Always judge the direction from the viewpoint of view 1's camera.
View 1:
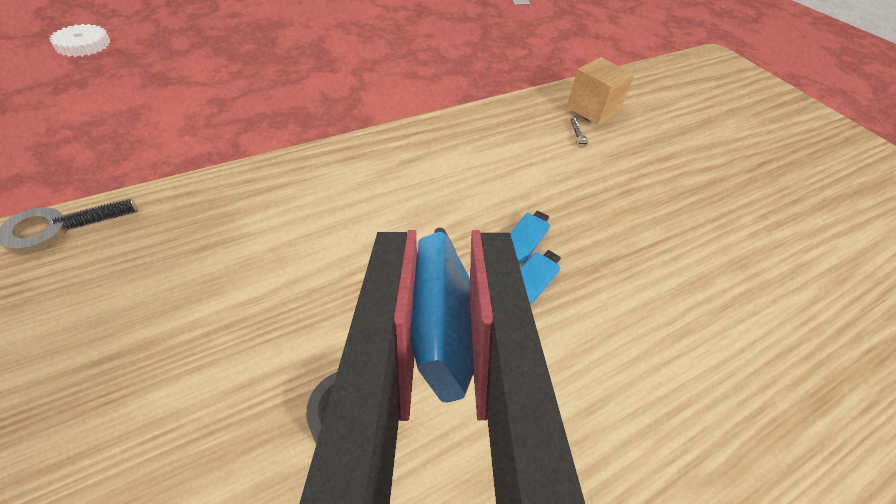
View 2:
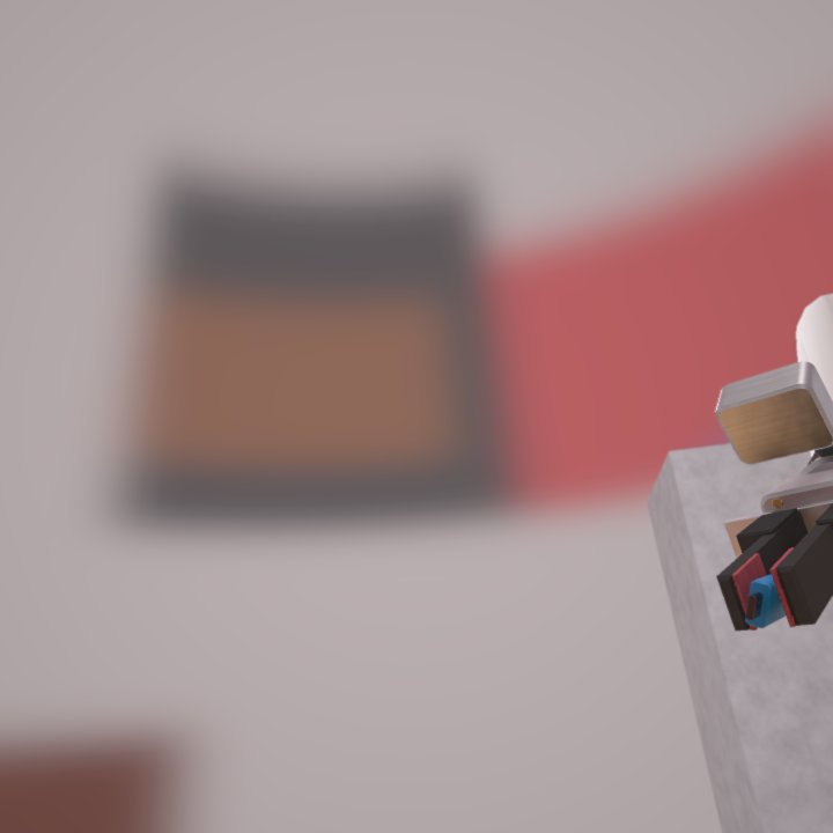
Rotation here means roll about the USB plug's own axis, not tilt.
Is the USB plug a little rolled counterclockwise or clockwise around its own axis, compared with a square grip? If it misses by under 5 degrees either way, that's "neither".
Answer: counterclockwise

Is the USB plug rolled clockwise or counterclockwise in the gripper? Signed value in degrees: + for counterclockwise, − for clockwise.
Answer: 24.3

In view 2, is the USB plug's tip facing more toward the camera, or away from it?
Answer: toward
